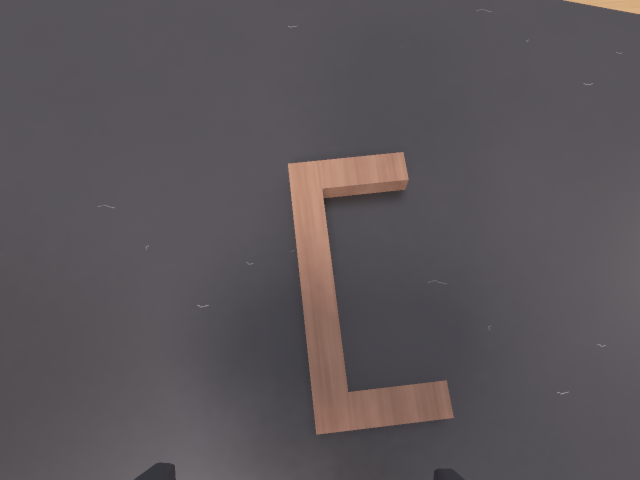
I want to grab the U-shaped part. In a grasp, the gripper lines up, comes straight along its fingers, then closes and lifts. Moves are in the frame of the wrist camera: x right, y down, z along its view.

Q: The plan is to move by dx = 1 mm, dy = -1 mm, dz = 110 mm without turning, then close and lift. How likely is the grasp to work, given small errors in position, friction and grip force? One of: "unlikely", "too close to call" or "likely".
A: unlikely

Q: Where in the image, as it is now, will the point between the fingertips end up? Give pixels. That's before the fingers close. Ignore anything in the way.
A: [313, 364]

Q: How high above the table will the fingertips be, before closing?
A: -14 mm
